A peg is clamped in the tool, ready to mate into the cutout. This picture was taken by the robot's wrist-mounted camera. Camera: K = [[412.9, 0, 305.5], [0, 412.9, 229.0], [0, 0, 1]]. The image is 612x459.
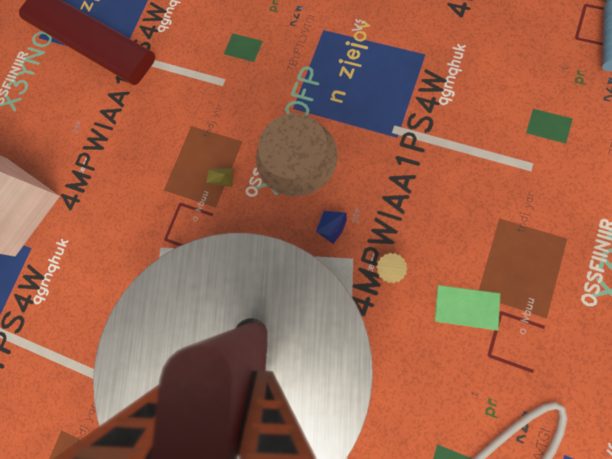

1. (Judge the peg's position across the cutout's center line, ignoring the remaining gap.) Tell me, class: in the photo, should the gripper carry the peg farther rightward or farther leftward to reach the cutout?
It should carry it farther leftward.
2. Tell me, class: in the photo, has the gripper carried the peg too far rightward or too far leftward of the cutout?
It has carried it too far rightward.
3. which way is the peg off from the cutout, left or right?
right
